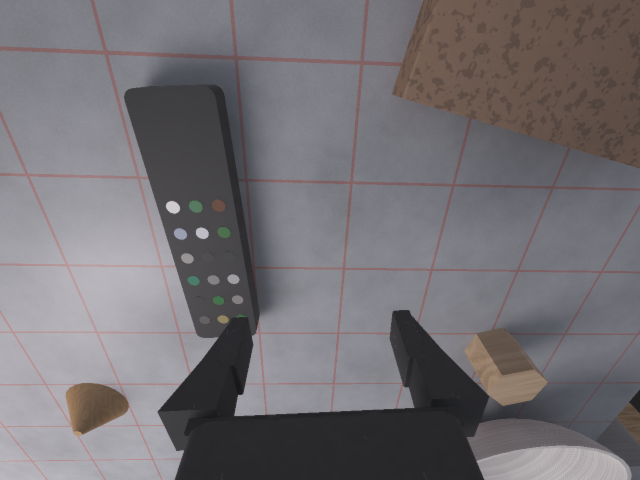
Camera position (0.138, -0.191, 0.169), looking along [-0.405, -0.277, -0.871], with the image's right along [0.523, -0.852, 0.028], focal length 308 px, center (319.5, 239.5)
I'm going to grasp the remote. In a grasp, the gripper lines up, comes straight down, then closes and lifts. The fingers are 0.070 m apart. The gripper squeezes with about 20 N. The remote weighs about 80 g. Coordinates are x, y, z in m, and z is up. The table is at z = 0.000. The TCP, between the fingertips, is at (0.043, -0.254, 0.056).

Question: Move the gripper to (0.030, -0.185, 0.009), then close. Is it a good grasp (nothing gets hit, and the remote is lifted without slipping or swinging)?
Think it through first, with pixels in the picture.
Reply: Open fingertips: (149, 243) and (268, 238)
Their height above the table: 0.009 m
Way in: clear.
The fingers overlap it by 0.007 m from their tips.
Width at the pads: 0.040 m
Once gripped, the pads press on it head-on.
Weight: about 80 g
Center of mass: (208, 232), 0.005 m horizontally from the middle of where it's gripped
The pads can hold that.
Answer: Yes.
